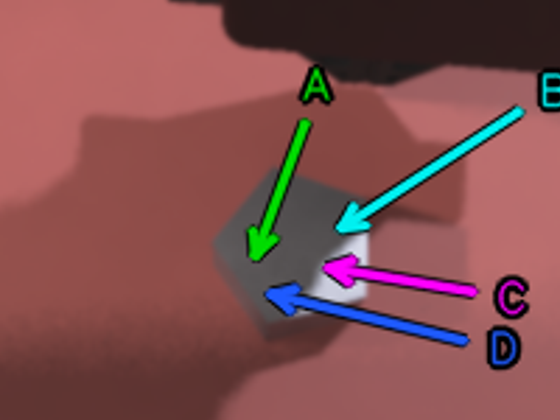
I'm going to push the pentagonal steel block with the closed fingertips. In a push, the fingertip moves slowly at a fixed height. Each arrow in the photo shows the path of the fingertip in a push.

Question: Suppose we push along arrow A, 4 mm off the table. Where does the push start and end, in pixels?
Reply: From (305, 123) to (255, 255)

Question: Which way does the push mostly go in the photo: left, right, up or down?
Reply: down

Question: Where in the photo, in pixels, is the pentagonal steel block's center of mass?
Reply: (294, 257)

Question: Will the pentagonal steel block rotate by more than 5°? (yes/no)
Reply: yes
